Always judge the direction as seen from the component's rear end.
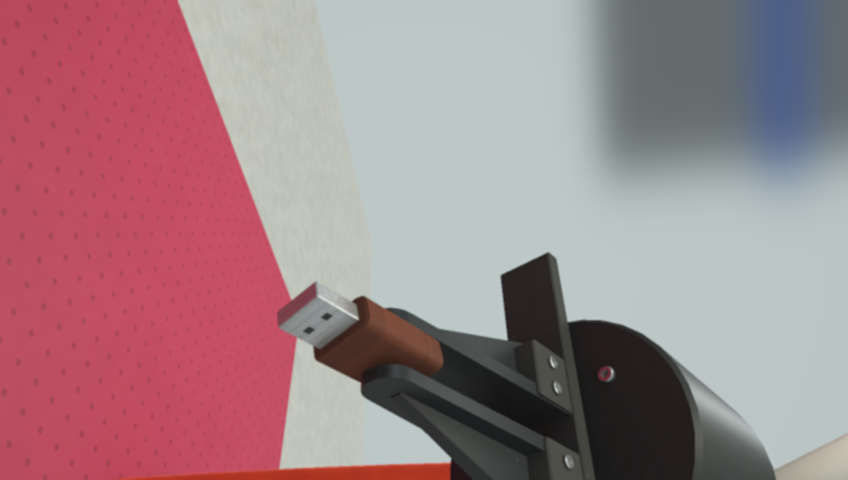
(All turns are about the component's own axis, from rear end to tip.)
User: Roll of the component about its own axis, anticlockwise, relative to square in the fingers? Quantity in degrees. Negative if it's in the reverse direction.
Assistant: -12
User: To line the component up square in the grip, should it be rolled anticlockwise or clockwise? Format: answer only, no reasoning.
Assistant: Anticlockwise
